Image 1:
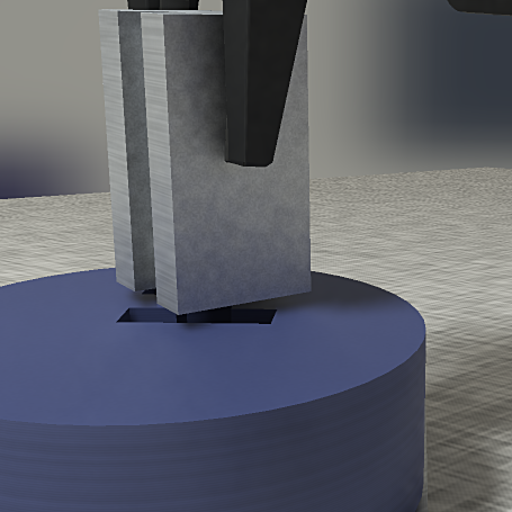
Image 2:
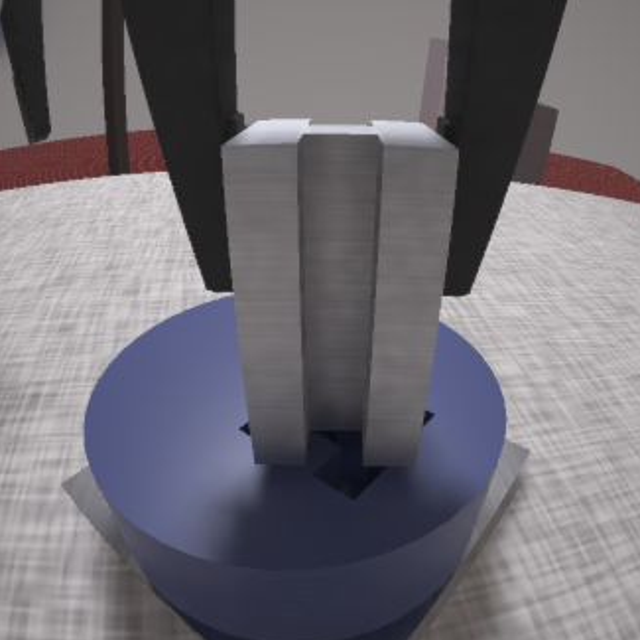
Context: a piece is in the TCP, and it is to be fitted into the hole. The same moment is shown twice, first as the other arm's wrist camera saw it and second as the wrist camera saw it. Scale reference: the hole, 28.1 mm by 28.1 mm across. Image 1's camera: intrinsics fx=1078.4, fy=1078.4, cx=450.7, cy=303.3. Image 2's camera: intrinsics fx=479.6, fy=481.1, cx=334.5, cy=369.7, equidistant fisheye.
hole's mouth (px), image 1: (207, 301)
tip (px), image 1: (212, 286)
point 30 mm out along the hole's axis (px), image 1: (201, 147)
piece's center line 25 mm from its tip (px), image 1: (207, 158)
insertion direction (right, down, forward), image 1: [-0.02, 0.96, 0.28]
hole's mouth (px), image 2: (338, 422)
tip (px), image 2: (335, 413)
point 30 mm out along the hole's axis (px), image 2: (342, 282)
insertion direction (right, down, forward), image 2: [-0.01, 0.81, 0.58]
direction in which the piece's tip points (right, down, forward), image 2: [-0.01, 0.81, 0.58]
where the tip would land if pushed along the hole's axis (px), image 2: (335, 425)
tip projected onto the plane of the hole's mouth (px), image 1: (213, 301)

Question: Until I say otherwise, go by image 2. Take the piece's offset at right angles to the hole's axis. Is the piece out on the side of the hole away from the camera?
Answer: No

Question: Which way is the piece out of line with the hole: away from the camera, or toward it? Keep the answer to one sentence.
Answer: It is out of line toward the camera.

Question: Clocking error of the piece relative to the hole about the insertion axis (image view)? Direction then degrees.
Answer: CCW 37 deg

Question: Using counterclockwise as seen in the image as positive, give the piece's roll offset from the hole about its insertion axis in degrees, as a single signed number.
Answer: 37
